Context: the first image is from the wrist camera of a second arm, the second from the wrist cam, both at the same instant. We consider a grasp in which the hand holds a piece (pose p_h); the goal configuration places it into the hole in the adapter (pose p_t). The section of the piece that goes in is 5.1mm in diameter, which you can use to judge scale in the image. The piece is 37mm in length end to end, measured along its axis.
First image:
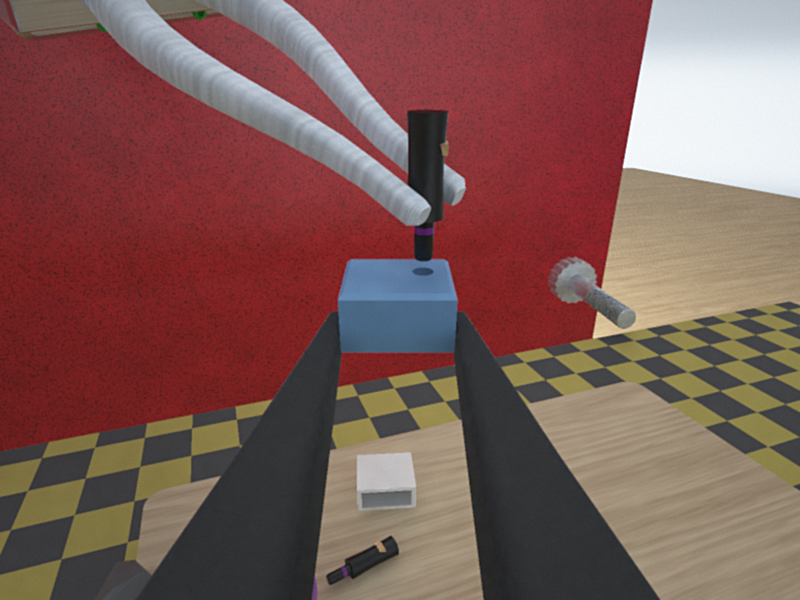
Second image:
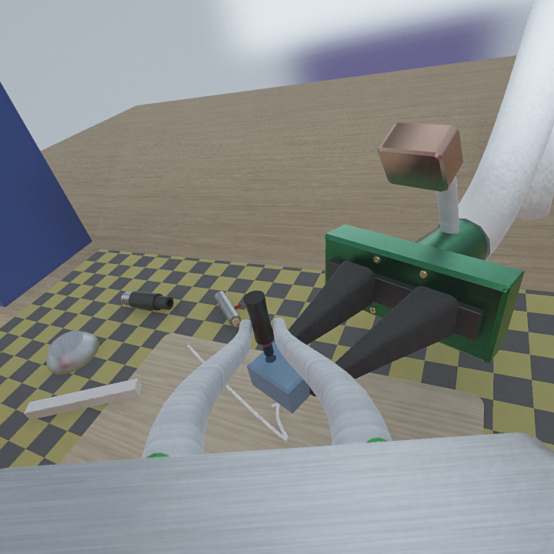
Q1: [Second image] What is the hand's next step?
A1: It's lined up and straight, so slide it straight in.
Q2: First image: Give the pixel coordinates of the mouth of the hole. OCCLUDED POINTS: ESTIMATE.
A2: (422, 271)
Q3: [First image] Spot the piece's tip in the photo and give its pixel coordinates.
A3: (423, 258)
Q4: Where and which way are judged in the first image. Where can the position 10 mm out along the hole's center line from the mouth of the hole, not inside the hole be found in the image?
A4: (423, 235)
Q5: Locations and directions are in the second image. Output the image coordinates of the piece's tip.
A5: (269, 353)
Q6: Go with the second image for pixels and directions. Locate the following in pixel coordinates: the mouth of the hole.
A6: (270, 358)
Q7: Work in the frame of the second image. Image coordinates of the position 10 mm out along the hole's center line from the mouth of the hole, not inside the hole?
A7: (267, 344)
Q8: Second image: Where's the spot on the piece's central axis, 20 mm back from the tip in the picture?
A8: (261, 324)
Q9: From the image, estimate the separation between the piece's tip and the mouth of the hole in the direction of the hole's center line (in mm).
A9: 4
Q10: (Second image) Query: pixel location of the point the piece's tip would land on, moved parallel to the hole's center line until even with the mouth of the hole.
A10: (270, 358)
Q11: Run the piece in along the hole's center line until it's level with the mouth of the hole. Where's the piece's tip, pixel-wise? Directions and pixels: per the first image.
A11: (423, 271)
